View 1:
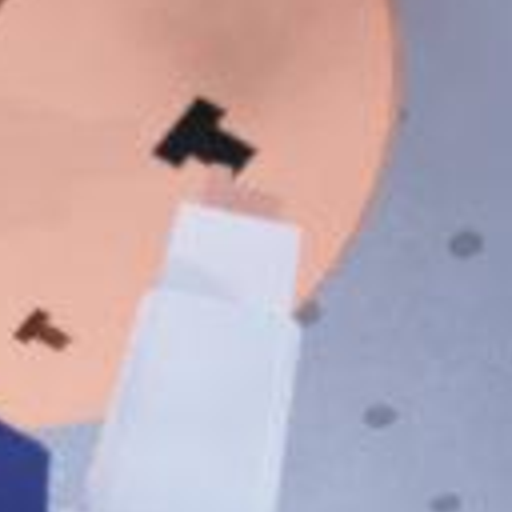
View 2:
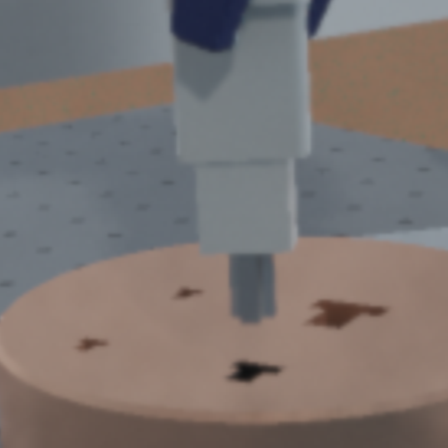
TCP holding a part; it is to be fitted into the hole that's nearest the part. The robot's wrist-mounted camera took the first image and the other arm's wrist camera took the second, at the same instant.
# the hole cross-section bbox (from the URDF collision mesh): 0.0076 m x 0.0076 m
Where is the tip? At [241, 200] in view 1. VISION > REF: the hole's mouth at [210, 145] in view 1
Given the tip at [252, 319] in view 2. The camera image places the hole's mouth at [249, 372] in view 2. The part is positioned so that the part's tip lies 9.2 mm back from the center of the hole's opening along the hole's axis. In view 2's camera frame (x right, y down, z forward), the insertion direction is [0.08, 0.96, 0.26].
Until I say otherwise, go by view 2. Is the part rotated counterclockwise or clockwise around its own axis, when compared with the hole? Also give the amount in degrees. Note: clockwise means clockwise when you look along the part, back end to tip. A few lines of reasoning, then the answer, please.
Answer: Across its tip, its midline runs from [229, 320] to [275, 319]
Matched to the hole, that would run from [232, 318] to [272, 321]
So it's rolled about 23° counterclockwise
So: counterclockwise, 23°
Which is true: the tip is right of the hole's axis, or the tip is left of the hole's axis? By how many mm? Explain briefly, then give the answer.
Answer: Tip at [252, 319], hole at [249, 372]
Gap along the axis ≈ 9.2 mm
Pushed straight in, it lands at [255, 379]
Its miss has a component of 5.4 px right
Scale that way ≈ 6.79 px/mm
Offset = 5.4 / 6.79 = 0.8 mm
So: right, 0.8 mm
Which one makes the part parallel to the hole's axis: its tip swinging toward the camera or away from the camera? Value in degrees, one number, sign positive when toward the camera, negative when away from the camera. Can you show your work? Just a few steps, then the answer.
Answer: If it were straight, the part would be seen about 72° from end-on
It's seen about 78° from end-on
Its back end leans 78 - 72 = 6° away from the camera, so its tip points toward the camera
So: -6
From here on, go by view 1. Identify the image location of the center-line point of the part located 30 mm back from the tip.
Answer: [186, 452]
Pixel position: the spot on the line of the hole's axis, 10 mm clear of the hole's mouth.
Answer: [205, 210]
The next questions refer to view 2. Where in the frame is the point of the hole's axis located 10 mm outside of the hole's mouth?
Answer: [246, 308]
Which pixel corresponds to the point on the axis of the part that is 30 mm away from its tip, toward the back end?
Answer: [242, 113]
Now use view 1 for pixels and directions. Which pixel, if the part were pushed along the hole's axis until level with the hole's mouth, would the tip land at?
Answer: [243, 140]
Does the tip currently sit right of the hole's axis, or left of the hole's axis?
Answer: right
